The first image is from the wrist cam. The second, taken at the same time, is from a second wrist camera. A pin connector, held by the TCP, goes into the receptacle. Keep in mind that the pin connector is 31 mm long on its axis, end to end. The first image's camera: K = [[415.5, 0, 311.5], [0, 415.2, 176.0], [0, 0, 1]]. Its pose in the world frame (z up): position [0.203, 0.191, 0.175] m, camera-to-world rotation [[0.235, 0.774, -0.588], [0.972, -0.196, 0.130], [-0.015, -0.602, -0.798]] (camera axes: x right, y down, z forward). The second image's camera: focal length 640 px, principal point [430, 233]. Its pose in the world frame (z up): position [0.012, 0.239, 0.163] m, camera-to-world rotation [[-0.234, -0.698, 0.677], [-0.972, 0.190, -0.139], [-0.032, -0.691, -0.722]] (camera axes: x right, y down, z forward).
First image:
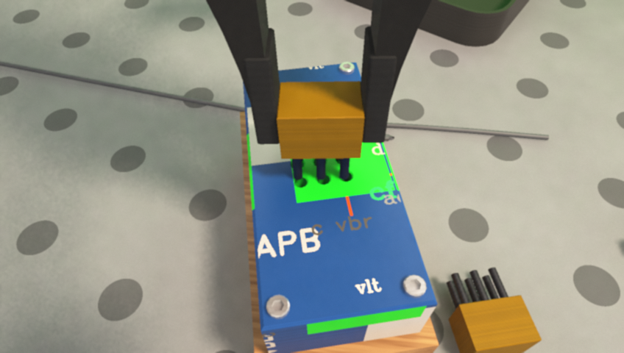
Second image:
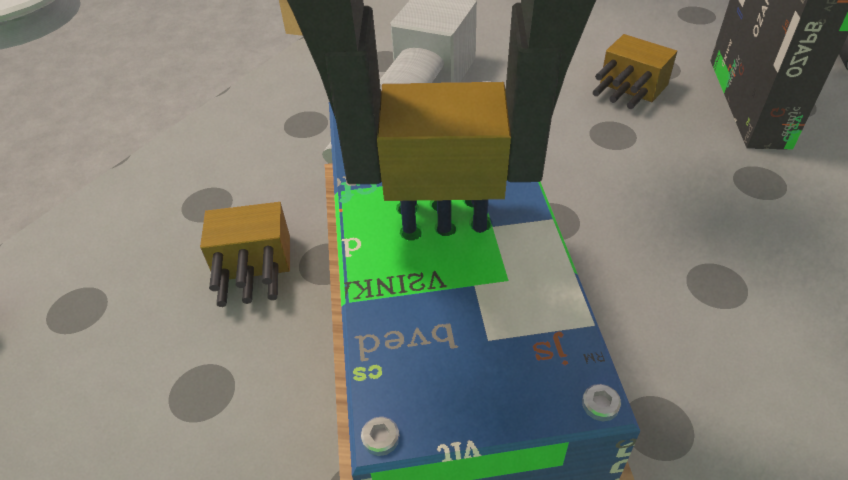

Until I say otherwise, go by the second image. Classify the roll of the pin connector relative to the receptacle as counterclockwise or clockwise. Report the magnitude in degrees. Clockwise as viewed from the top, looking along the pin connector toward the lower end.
8.7 degrees clockwise
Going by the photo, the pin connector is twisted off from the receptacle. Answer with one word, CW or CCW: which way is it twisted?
CW
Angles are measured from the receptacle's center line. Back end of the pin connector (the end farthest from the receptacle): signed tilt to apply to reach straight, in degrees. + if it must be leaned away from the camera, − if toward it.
3.3°
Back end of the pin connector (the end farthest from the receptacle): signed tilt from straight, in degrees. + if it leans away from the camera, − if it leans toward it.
-3.3°
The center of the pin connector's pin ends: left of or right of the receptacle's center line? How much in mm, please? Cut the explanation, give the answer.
0.2 mm right
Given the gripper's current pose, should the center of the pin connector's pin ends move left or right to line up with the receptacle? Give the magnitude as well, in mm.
0.2 mm left
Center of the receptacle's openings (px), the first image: [321, 169]
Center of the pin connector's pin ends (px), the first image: [321, 167]
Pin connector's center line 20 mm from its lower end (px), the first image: [320, 126]
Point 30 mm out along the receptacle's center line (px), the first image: [321, 107]
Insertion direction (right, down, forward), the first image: [0.01, 0.60, 0.80]
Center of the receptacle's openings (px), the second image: [443, 215]
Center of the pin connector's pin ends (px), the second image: [444, 214]
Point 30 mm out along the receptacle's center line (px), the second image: [441, 108]
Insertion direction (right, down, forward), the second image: [0.03, 0.69, 0.72]
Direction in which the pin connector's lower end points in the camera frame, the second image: [0.02, 0.65, 0.76]
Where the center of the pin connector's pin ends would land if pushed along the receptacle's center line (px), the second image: [444, 216]
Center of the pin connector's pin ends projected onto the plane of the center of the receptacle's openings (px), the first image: [320, 168]
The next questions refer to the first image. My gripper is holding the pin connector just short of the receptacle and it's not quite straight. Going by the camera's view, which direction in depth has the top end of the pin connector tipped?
Away from the camera
